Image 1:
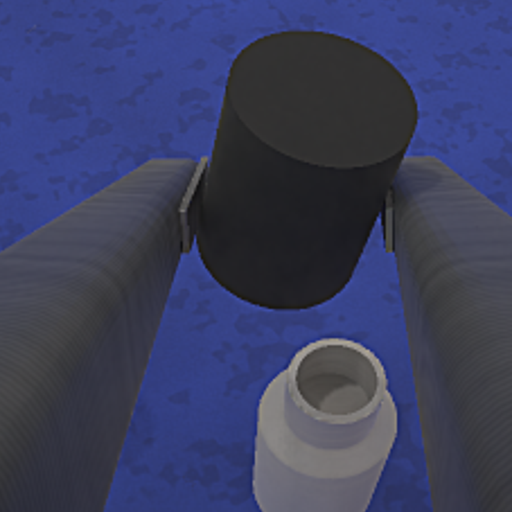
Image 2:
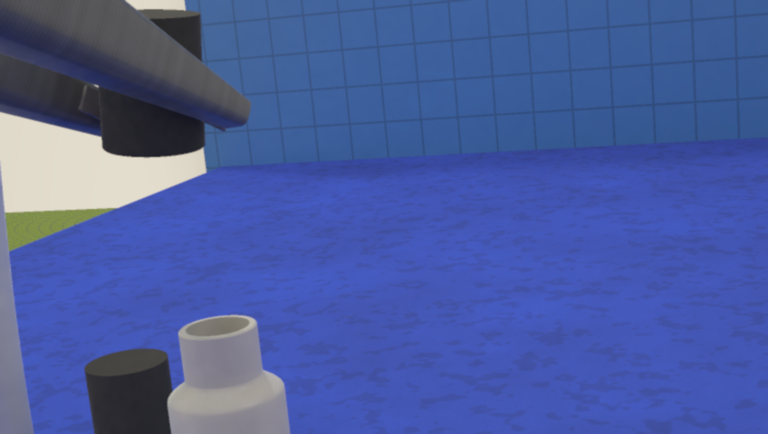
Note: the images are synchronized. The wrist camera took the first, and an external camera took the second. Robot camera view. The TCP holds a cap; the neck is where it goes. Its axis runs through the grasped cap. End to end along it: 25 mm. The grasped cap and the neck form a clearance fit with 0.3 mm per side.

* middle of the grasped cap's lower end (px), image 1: [277, 243]
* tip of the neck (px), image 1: [336, 379]
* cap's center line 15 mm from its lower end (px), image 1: [303, 161]
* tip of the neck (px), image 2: [217, 326]
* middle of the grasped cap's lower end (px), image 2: [154, 146]
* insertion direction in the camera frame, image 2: [0.09, 0.98, 0.19]
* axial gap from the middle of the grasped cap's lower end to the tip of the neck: 35.0 mm
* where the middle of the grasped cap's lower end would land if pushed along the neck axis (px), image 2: [178, 321]
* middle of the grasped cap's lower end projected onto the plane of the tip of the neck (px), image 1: [265, 379]
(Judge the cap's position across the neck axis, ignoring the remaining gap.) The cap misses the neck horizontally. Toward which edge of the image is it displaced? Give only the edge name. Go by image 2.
left
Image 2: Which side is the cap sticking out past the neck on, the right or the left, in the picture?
left
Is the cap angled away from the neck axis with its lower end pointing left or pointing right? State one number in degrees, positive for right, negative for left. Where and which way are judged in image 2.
-5
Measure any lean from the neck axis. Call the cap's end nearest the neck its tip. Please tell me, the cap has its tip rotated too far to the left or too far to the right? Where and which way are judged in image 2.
Too far to the left.
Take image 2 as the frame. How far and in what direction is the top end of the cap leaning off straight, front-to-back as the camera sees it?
6° toward the camera
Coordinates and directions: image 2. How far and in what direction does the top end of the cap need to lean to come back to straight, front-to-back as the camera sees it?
6° away from the camera
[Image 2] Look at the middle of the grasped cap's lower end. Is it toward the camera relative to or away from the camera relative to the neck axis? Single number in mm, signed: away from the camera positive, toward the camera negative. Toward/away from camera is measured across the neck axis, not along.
7.8
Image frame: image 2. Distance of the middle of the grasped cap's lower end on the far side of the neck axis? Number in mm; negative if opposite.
7.8
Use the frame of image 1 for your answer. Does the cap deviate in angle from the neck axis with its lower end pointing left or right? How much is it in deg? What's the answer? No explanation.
8° left
